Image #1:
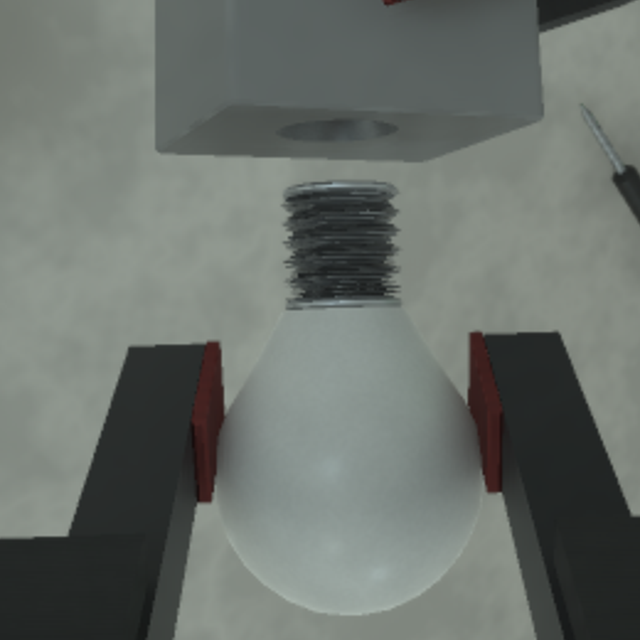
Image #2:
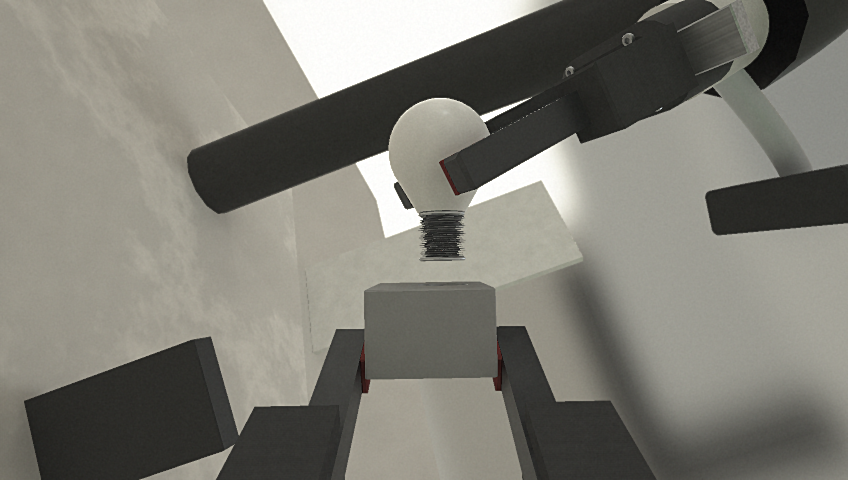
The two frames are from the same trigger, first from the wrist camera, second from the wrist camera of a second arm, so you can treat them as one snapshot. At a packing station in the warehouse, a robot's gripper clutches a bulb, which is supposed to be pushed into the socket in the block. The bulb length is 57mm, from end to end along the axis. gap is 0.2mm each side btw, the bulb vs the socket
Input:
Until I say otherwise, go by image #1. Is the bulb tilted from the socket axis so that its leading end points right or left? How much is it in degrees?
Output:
0 deg

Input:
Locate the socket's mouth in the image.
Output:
(337, 131)

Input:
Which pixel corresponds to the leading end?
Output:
(340, 188)

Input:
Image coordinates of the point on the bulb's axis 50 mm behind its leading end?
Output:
(351, 559)

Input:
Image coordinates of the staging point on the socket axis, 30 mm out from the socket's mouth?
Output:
(343, 344)

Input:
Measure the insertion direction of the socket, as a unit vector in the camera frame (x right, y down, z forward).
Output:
[-0.03, -0.98, 0.19]

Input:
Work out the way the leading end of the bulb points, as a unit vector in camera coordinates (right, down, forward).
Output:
[-0.03, -0.98, 0.19]

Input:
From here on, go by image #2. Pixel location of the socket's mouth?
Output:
(442, 284)

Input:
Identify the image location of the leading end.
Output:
(442, 260)

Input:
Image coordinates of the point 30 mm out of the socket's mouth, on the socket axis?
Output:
(440, 199)

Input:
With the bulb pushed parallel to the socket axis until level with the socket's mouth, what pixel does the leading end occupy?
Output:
(442, 284)

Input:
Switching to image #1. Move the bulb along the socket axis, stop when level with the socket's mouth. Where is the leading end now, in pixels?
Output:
(338, 131)
